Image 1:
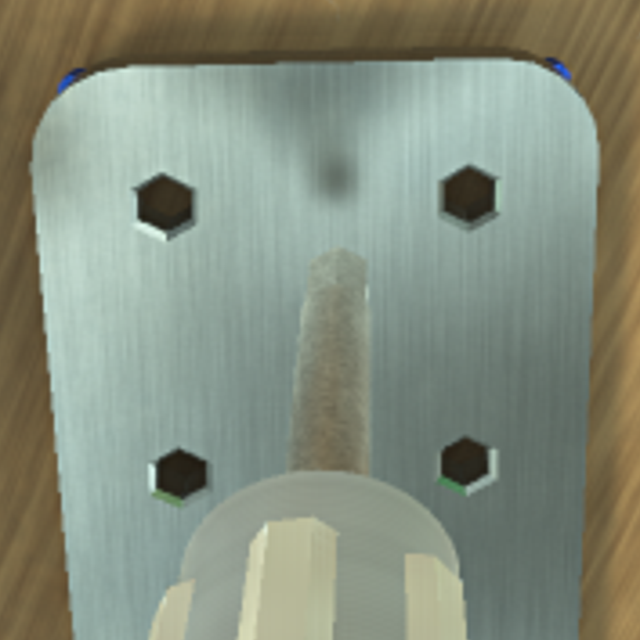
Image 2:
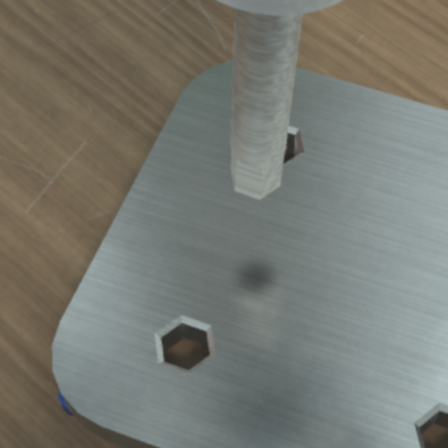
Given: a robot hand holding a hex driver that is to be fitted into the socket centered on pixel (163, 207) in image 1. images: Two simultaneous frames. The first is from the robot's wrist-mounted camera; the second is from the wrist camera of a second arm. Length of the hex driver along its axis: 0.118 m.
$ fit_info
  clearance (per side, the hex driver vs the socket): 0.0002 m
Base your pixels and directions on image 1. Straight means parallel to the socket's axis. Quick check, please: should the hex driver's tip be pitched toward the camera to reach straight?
No
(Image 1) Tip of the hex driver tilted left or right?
Right
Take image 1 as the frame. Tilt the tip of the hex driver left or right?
Left
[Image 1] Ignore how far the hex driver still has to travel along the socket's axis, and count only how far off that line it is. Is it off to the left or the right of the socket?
right
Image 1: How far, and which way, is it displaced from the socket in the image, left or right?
25 mm right
